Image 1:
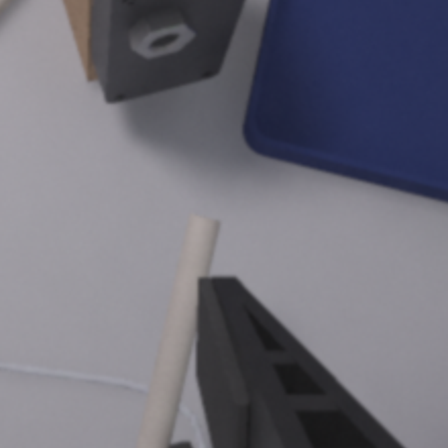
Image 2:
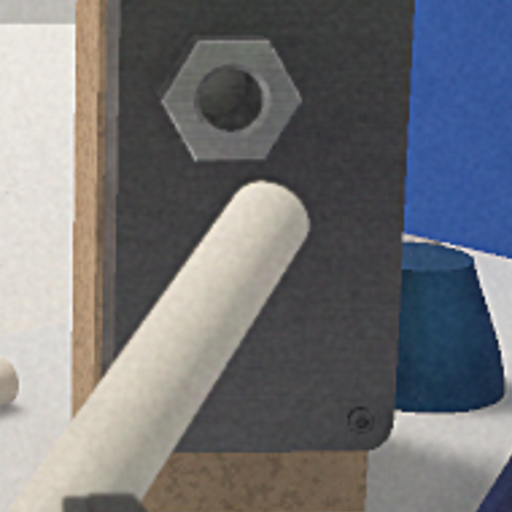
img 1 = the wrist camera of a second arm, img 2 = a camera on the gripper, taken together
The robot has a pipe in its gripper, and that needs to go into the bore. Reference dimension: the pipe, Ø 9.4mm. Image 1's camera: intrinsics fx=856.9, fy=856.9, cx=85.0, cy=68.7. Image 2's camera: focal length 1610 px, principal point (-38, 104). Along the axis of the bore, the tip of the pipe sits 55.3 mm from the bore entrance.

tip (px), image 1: (205, 217)
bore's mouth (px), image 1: (165, 42)
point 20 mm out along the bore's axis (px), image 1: (185, 99)
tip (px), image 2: (269, 217)
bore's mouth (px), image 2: (232, 101)
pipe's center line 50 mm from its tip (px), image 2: (94, 478)
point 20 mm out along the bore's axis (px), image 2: (258, 126)
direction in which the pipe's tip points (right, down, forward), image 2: [0.47, -0.43, 0.77]
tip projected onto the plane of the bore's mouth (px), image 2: (196, 127)
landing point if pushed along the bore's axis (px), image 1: (148, 52)

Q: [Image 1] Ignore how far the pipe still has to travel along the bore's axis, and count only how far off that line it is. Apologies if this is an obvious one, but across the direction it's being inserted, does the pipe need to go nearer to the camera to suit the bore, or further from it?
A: nearer

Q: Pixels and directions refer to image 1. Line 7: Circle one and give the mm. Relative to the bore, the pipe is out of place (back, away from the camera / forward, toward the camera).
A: Back, away from the camera, 2.7 mm

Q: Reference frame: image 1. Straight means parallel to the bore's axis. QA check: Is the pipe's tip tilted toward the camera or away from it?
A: The tip is tilted 12° toward the camera.

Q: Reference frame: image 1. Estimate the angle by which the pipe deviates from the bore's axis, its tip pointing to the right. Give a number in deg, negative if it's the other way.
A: +32

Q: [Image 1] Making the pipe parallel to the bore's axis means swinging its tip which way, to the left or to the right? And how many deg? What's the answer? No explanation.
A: left, 32°

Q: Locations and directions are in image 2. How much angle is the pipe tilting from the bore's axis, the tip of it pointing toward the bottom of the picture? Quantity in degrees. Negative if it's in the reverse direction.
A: -17

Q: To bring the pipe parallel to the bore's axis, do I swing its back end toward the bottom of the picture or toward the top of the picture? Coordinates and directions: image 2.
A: up

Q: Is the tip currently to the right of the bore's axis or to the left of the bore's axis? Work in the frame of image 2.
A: left

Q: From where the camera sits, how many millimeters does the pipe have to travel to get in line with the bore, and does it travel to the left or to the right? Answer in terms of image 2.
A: 5.4 mm, to the right
